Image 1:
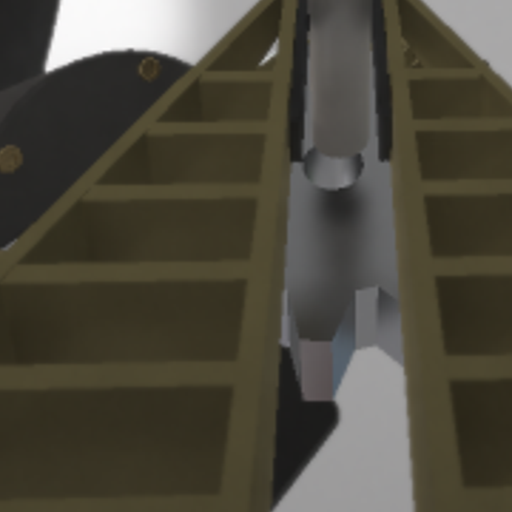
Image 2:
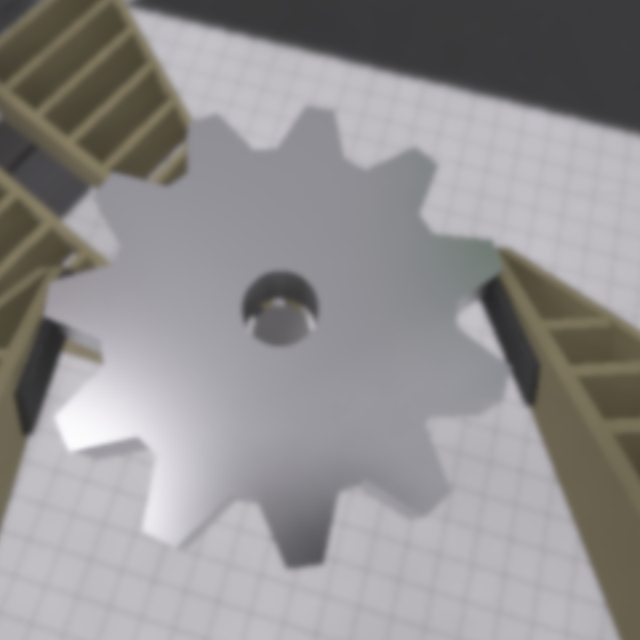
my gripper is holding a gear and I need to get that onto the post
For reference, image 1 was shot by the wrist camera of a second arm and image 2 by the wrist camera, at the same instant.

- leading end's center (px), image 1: (333, 164)
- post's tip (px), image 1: (340, 136)
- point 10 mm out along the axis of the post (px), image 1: (340, 185)
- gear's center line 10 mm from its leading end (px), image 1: (333, 211)
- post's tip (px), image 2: (281, 333)
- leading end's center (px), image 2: (281, 333)
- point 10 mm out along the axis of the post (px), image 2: (280, 314)
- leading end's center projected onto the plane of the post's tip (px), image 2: (281, 344)
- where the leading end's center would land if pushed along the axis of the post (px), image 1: (332, 130)
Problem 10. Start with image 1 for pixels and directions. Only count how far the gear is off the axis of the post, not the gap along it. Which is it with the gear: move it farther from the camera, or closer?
Move it closer to the camera, 1 mm.
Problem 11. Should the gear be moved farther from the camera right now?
No
